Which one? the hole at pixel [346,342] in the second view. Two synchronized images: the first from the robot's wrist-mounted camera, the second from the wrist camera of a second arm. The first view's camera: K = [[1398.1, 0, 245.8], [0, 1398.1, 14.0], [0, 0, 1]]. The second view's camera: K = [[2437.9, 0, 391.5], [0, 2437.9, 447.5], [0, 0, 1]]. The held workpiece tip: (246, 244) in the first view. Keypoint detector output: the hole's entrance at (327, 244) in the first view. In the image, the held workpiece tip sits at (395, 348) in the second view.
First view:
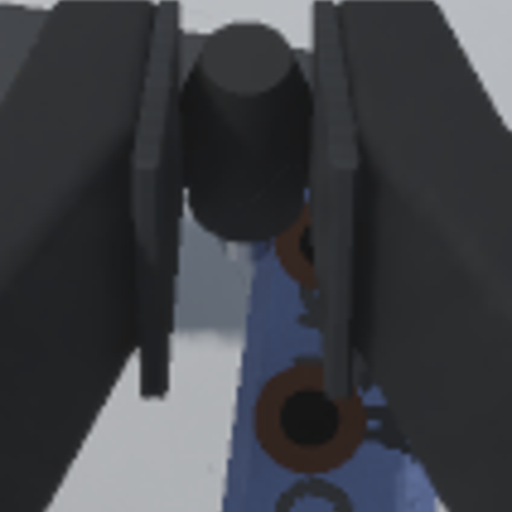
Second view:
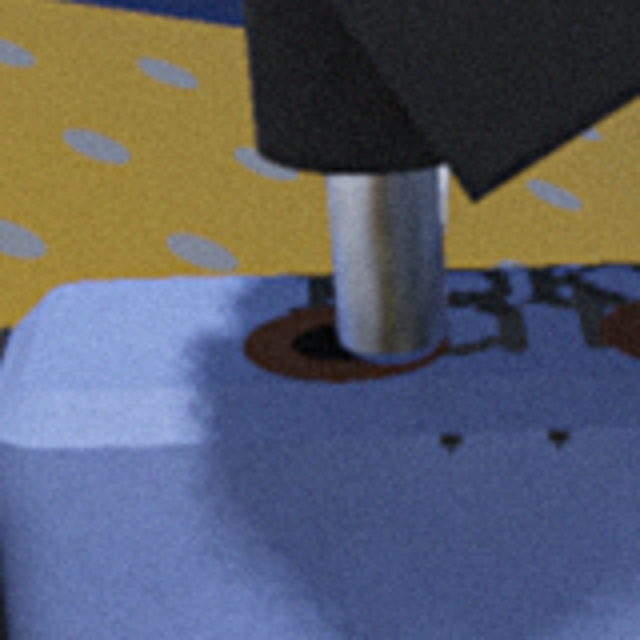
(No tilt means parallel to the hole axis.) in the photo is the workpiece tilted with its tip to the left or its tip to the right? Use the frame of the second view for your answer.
right
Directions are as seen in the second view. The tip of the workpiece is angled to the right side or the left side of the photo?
It is angled to the right side.
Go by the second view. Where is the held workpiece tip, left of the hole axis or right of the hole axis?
right
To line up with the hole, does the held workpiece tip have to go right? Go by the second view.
no
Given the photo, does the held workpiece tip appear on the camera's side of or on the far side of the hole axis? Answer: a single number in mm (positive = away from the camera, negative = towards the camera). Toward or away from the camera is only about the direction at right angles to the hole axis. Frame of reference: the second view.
-8.4
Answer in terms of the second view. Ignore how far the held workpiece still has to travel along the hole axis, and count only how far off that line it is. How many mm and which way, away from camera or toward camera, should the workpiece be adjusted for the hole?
8.4 mm away from the camera.
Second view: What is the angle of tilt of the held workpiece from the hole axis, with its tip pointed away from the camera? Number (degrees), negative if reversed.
0.1
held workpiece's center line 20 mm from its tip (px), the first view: (246, 139)
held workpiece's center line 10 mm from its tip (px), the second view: (381, 156)
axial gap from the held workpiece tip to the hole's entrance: 2.9 mm
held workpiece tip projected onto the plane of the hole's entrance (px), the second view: (397, 402)
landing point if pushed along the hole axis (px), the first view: (246, 256)
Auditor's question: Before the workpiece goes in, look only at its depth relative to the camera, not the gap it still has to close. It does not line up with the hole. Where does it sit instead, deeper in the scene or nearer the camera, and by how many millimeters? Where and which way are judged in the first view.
Nearer the camera, 2.0 mm
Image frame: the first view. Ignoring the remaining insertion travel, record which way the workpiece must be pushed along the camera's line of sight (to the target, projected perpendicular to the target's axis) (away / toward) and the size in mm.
Away, 2.0 mm
